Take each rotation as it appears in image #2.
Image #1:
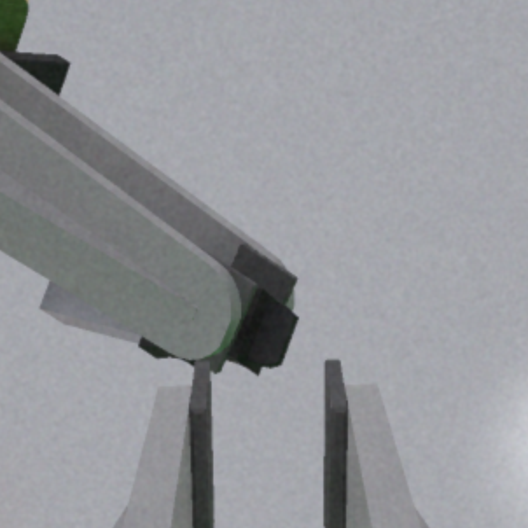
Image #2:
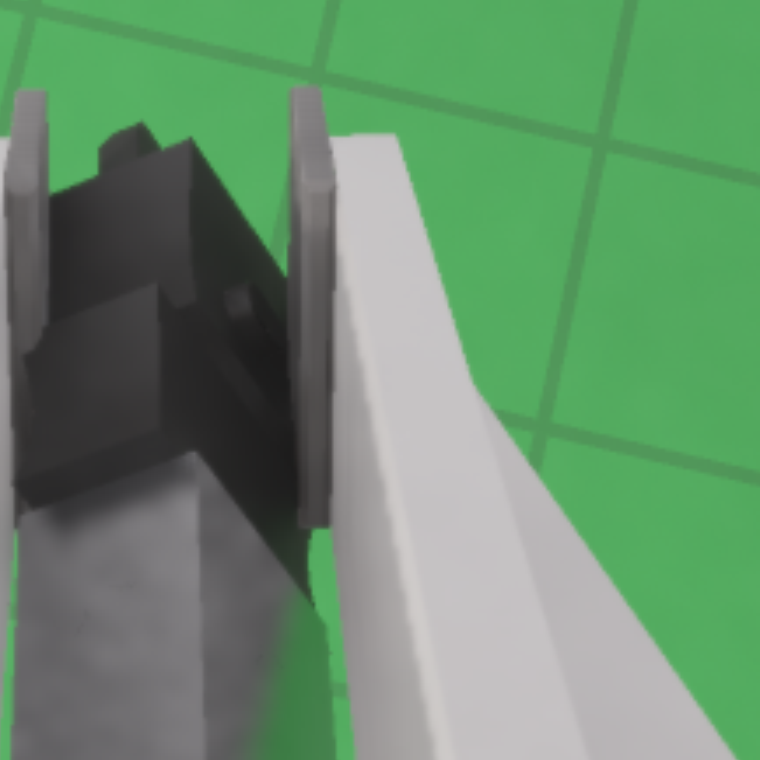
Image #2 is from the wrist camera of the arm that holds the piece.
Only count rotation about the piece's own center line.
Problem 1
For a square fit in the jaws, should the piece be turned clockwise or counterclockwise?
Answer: Clockwise
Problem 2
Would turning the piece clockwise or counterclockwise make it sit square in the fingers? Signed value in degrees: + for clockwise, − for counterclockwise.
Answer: 27
